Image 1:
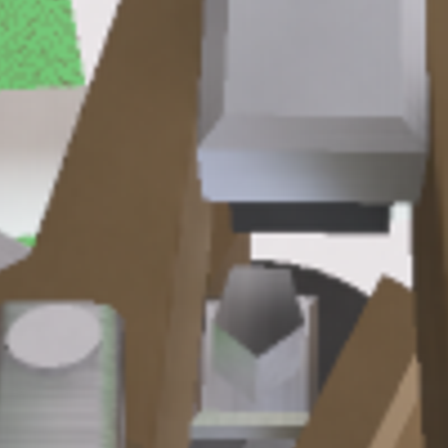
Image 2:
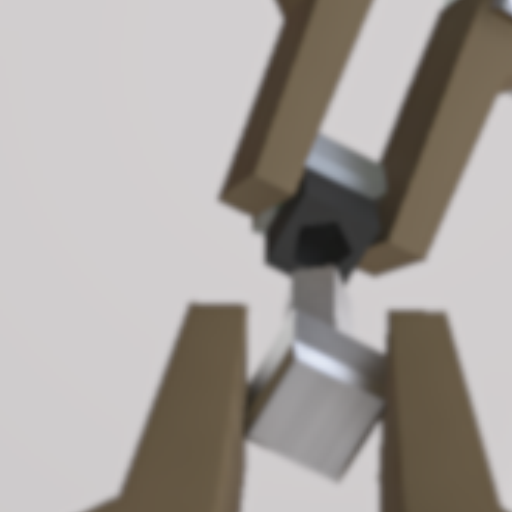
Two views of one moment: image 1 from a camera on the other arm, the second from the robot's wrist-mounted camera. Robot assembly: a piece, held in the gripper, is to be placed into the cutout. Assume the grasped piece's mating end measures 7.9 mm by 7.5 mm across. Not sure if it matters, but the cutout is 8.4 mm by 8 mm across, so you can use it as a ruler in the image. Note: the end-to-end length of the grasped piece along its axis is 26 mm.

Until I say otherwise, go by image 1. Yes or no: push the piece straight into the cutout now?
No. Swing the piece's rear end 2° to the right, pivoting on its tip. Shift the piece 4.4 mm to the right and 4.5 mm away from the viewer. Then guide it straight in.
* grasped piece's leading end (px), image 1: [259, 307]
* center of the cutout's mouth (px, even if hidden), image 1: [312, 154]
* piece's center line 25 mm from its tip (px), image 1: [254, 375]
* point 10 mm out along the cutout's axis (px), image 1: [311, 196]
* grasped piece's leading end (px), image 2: [316, 295]
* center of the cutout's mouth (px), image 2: [321, 247]
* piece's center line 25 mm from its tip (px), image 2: [316, 414]
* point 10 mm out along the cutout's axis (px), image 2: [324, 281]
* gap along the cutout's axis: 25.5 mm
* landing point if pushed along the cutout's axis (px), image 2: [311, 205]
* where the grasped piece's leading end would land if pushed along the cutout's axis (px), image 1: [253, 215]

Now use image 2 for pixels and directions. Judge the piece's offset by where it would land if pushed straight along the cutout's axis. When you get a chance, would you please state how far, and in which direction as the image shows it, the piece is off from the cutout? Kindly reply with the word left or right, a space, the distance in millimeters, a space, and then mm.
left 1.0 mm

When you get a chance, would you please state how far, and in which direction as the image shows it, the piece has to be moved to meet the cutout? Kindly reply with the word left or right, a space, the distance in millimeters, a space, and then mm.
right 1.0 mm
